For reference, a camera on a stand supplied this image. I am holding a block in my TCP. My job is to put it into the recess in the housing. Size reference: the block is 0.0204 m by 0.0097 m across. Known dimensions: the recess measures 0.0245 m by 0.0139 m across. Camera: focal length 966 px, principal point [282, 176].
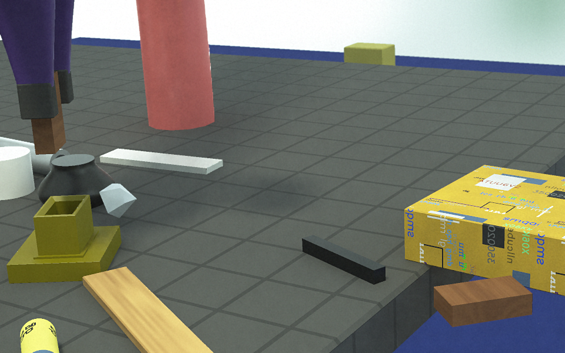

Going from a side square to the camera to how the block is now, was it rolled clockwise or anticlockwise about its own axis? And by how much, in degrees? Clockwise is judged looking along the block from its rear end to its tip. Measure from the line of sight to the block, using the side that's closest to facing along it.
17 deg clockwise
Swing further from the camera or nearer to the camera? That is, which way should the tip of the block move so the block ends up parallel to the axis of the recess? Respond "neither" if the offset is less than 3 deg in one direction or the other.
neither
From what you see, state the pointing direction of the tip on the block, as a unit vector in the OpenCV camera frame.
[0.05, 0.95, 0.30]
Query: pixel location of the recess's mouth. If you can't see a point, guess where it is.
[62, 205]
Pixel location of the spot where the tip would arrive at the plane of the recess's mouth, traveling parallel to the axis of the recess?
[58, 205]
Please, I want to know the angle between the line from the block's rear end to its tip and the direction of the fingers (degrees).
0
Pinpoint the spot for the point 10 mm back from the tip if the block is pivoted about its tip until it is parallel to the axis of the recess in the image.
[48, 128]
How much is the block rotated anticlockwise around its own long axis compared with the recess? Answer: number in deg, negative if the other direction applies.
0
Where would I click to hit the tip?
[51, 148]
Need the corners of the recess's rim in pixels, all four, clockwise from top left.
[54, 197], [81, 196], [69, 212], [41, 213]
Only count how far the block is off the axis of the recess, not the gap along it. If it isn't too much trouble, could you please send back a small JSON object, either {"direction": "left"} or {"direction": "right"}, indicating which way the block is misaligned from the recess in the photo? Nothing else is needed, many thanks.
{"direction": "left"}
